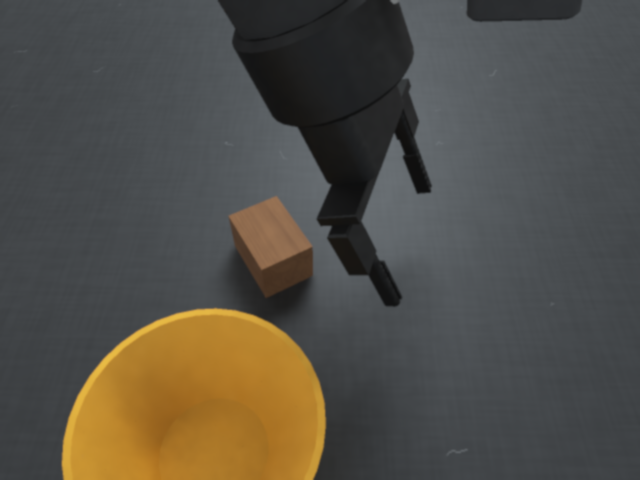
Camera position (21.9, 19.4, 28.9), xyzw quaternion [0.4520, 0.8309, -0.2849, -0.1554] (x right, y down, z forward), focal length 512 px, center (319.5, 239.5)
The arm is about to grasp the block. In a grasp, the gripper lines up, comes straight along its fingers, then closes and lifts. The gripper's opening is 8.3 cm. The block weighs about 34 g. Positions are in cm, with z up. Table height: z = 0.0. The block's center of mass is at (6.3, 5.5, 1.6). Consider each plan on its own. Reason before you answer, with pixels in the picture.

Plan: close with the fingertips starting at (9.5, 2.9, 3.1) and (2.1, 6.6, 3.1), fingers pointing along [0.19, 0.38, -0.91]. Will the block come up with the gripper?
Open fingertips: (205, 247) and (320, 198)
Their height above the table: 3.1 cm
Way in: clear.
The fingers overlap it by 0.3 cm from their tips.
Width at the pads: 3.5 cm
Once gripped, the pads press on it head-on.
Weight: about 34 g
Center of mass: (271, 246)
The pads can hold that.
Answer: Yes

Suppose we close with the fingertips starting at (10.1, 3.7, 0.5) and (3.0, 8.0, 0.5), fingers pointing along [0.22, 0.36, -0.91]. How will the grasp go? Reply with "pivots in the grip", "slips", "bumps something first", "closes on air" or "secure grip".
Open fingertips: (217, 284) and (329, 239)
Their height above the table: 0.5 cm
Way in: clear.
The fingers overlap it by 3.3 cm from their tips.
Width at the pads: 3.6 cm
Once gripped, the pads press on it head-on.
Weight: about 34 g
Center of mass: (271, 246)
The pads can hold that.
Answer: secure grip

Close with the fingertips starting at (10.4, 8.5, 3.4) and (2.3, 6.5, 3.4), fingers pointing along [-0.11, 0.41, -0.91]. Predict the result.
Open fingertips: (270, 298) and (316, 197)
Their height above the table: 3.4 cm
Way in: clear.
The fingers overlap it by 0.1 cm from their tips.
They meet a corner or a slope.
That's too steep for friction to hold.
Answer: It slips out as the fingers close.

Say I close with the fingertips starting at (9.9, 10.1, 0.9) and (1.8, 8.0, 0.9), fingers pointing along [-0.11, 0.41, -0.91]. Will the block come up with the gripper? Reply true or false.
Open fingertips: (298, 324) and (338, 225)
Their height above the table: 0.9 cm
Way in: clear.
The fingers overlap it by 2.8 cm from their tips.
They meet a corner or a slope.
That's too steep for friction to hold.
Answer: false

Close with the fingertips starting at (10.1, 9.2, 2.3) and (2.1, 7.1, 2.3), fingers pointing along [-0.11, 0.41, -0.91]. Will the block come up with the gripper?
Open fingertips: (283, 310) and (326, 210)
Their height above the table: 2.3 cm
Way in: clear.
The fingers overlap it by 1.3 cm from their tips.
They meet a corner or a slope.
That's too steep for friction to hold.
Answer: No.
